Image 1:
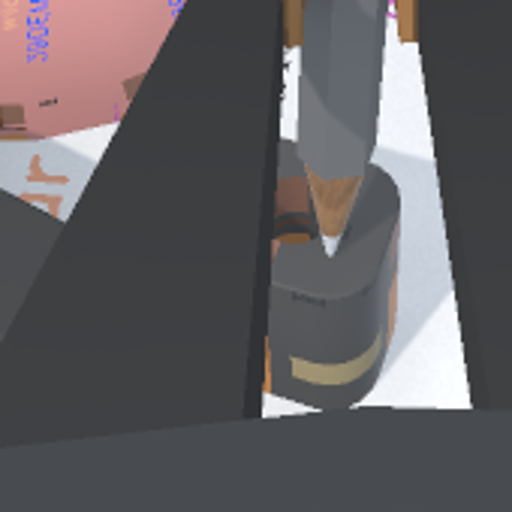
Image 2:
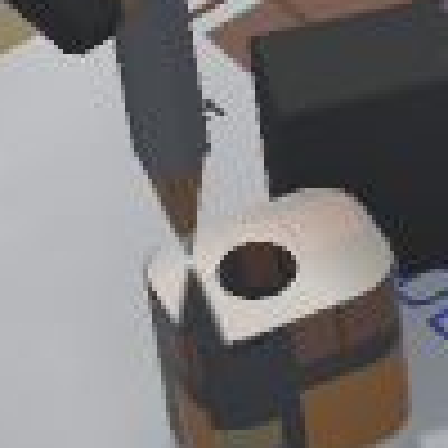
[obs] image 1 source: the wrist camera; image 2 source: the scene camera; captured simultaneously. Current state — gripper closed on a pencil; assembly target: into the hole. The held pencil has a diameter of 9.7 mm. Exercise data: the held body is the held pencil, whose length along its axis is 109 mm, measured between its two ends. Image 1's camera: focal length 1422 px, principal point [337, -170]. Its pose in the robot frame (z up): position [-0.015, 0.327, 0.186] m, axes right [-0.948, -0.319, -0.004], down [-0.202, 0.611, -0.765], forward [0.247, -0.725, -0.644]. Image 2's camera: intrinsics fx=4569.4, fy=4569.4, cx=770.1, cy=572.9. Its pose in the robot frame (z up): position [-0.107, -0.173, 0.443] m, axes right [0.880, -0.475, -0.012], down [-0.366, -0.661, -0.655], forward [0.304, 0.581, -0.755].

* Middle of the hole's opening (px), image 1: [294, 209]
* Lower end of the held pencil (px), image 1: [330, 252]
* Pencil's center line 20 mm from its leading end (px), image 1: [336, 148]
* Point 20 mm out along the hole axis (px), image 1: [290, 111]
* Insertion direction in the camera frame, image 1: [0.00, 0.77, 0.64]
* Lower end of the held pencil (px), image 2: [189, 254]
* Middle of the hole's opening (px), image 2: [256, 270]
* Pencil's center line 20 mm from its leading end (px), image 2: [171, 147]
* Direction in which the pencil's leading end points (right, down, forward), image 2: [0.01, 0.61, 0.80]
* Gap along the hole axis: 1.4 mm
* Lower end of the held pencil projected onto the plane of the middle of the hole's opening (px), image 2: [190, 262]
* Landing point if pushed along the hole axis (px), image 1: [330, 258]

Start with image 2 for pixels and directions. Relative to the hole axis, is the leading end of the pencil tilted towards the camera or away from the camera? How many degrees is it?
4 degrees away

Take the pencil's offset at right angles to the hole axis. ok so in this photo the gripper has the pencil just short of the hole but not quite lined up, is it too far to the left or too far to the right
too far to the left

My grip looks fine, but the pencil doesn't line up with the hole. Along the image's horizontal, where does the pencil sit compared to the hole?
To the left of it.

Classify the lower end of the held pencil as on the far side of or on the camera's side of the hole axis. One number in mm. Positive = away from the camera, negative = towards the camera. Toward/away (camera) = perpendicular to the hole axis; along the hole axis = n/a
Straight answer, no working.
+3.1
